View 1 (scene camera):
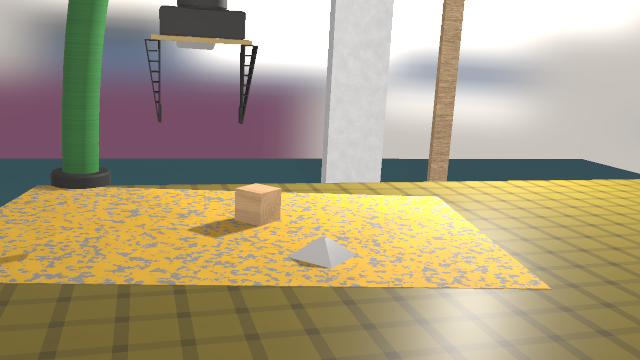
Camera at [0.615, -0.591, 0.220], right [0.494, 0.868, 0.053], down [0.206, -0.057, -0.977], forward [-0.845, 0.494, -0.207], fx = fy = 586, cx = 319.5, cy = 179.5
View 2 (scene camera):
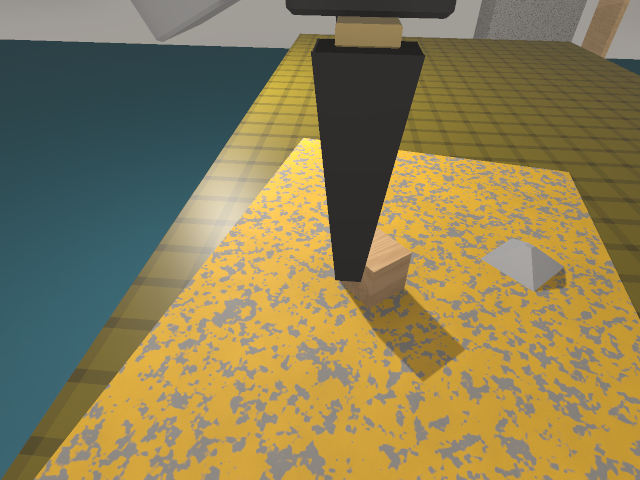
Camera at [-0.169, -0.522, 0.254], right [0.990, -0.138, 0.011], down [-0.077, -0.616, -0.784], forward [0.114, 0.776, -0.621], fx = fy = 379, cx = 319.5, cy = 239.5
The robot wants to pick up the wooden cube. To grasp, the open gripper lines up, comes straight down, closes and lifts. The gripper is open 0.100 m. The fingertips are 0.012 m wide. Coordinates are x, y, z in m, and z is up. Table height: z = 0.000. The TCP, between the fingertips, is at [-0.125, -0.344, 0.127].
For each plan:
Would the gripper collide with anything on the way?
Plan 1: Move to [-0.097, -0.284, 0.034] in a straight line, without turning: No
